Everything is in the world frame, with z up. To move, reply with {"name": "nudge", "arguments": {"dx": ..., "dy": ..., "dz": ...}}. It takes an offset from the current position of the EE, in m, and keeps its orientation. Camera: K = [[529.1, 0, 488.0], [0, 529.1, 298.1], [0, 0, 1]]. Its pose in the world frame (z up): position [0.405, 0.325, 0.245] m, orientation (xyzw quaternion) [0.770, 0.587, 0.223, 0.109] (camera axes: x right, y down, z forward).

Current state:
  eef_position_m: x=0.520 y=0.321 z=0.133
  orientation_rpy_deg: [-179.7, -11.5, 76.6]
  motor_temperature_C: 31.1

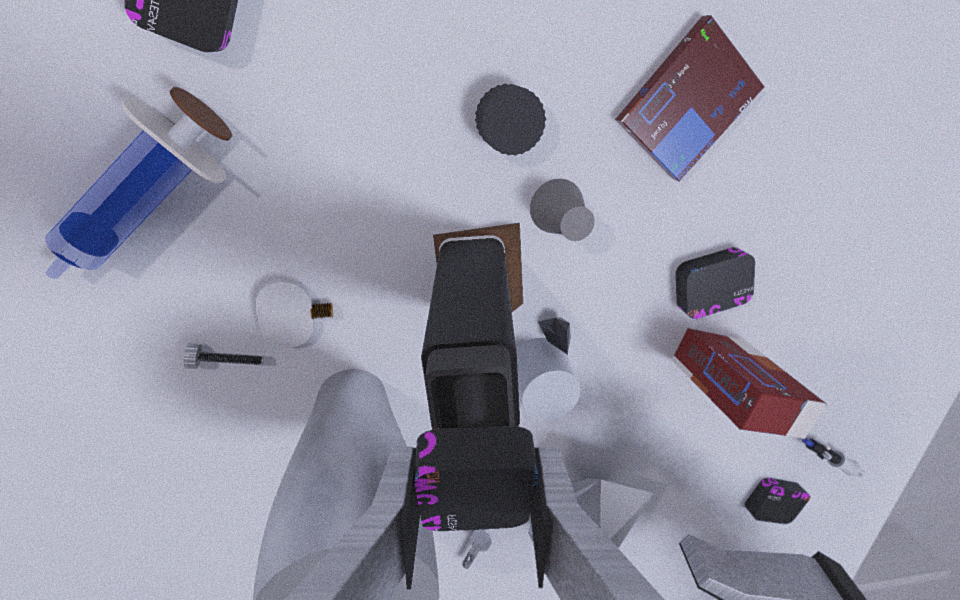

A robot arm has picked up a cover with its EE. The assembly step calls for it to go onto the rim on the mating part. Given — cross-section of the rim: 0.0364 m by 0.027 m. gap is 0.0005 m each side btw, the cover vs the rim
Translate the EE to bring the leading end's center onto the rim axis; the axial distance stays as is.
{"name": "nudge", "arguments": {"dx": -0.003, "dy": 0.000, "dz": 0.000}}
